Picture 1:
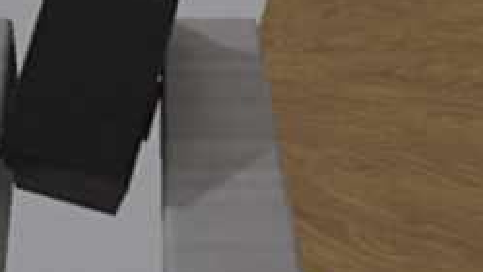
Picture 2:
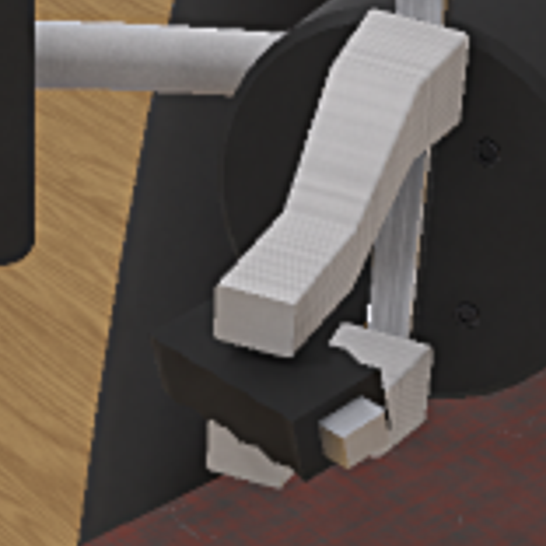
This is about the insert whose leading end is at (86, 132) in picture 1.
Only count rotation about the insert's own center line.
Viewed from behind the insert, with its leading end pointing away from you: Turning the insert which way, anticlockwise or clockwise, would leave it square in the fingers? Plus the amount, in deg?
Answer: 15.1° anticlockwise
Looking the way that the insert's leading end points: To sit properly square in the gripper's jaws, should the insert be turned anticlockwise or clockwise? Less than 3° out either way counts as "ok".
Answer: Anticlockwise
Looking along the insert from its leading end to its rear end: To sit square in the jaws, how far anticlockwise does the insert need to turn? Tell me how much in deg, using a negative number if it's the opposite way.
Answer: -15.1
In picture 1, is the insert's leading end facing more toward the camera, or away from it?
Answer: Away
